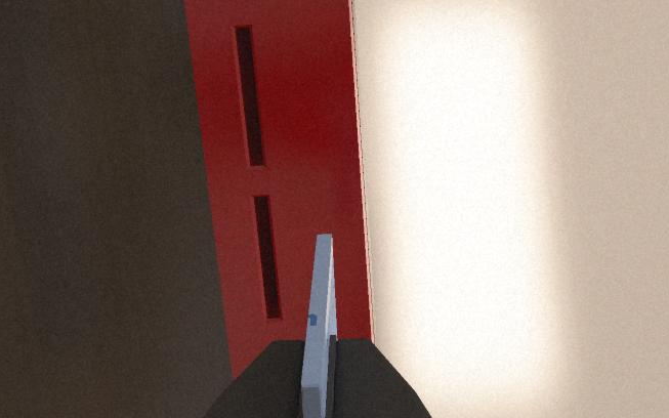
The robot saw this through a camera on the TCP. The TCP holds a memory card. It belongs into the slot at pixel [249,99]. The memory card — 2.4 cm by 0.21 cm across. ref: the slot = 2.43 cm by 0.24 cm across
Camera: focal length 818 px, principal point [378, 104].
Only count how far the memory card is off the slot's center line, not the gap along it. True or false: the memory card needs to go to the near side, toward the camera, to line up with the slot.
True
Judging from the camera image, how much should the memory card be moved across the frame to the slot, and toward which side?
19.2 mm toward the left
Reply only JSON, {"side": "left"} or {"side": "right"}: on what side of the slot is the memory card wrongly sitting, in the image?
{"side": "right"}
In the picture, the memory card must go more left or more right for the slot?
More left
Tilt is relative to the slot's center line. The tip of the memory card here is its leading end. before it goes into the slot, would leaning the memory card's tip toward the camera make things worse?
yes
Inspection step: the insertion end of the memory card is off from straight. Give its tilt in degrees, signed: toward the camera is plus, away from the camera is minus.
3°
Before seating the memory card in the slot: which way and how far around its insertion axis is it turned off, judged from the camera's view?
clockwise 2°
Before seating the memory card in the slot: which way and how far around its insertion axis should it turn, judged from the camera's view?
counterclockwise 2°
